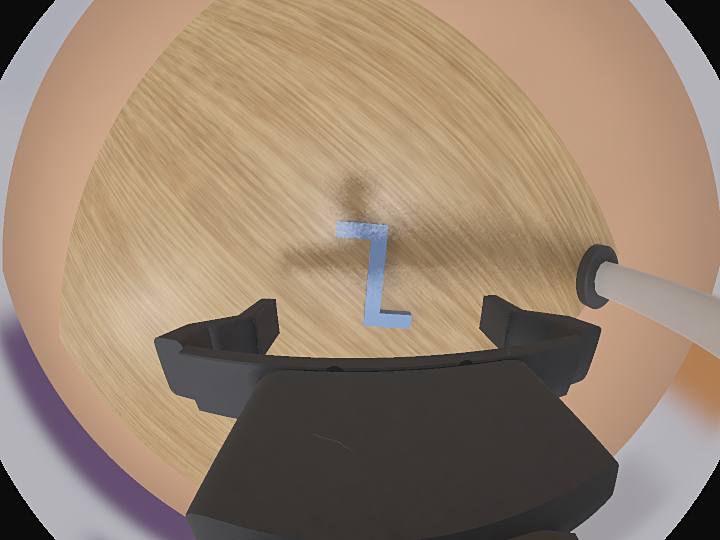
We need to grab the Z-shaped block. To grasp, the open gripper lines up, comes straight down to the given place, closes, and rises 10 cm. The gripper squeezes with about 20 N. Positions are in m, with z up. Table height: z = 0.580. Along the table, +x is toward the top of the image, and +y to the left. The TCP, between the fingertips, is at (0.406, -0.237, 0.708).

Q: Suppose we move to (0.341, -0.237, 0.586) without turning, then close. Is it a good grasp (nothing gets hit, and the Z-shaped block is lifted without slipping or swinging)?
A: No.

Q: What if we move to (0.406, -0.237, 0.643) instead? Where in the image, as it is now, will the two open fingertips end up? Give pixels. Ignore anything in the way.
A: (304, 284) and (444, 282)

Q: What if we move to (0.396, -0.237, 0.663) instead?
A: (299, 305) and (451, 303)

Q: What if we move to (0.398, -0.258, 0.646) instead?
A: (331, 295) and (469, 293)

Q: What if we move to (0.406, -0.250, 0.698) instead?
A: (307, 310) and (493, 305)

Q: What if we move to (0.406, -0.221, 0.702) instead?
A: (255, 310) and (451, 309)

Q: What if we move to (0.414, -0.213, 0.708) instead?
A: (236, 301) and (442, 300)

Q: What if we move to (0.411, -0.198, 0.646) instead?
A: (255, 278) and (395, 277)
